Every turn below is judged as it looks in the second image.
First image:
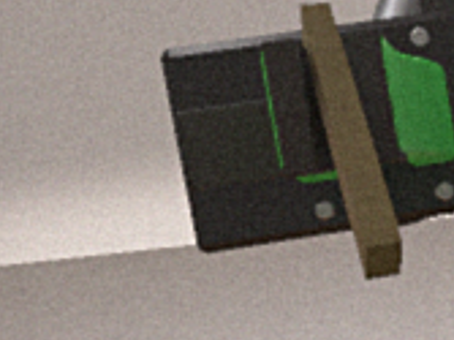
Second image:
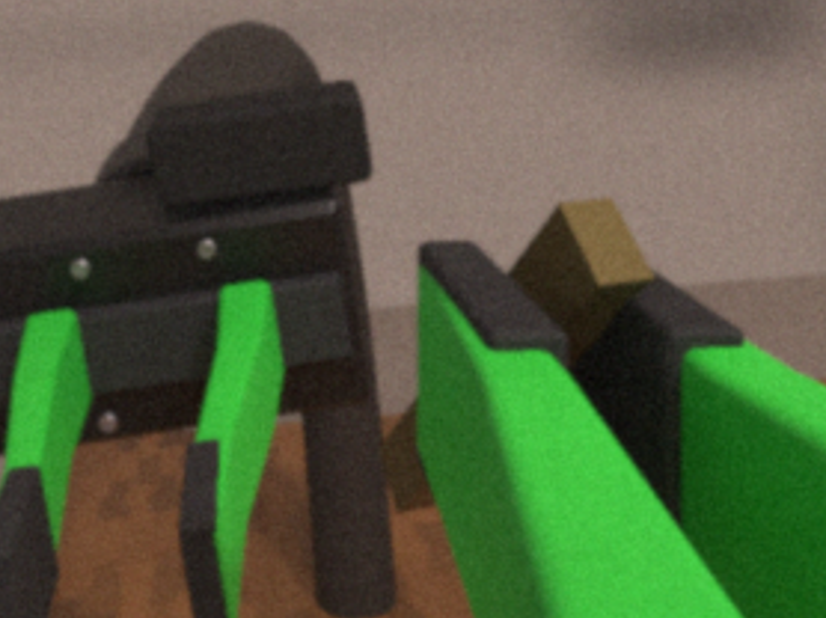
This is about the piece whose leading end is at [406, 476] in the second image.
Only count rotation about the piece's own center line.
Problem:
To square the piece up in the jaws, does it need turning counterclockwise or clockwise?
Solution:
Clockwise
